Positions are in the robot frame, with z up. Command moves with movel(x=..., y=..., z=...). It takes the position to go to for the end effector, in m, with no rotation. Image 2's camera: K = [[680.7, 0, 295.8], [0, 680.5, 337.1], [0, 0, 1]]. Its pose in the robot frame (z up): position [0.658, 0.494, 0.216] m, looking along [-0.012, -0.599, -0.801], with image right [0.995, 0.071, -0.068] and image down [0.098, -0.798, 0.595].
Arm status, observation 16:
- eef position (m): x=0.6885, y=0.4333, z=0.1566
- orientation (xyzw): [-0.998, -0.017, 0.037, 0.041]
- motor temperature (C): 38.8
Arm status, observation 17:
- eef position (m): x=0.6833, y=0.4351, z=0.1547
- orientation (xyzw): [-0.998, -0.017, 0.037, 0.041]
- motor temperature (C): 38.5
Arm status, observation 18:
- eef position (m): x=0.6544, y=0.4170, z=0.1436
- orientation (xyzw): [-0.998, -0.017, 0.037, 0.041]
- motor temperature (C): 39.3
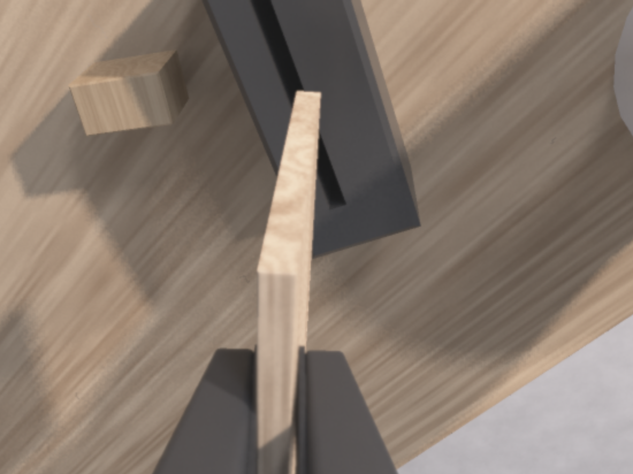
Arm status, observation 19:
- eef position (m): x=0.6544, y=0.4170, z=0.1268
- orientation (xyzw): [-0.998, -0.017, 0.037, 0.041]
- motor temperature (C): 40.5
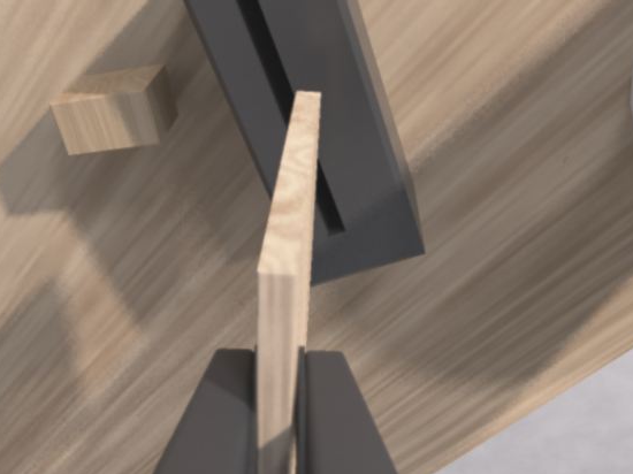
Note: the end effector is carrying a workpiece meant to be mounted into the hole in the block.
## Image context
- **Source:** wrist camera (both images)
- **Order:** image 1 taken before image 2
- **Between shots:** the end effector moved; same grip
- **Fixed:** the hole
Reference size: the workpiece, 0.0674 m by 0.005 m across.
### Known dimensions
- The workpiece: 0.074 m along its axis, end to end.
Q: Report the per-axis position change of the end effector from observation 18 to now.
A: x=0.0000, y=0.0000, z=-0.0168
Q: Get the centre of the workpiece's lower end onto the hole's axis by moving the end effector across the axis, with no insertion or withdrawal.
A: movel(x=0.6490, y=0.4370, z=0.1268)
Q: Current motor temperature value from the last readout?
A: 40.5 C
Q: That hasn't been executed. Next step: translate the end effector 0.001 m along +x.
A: movel(x=0.6554, y=0.4170, z=0.1268)
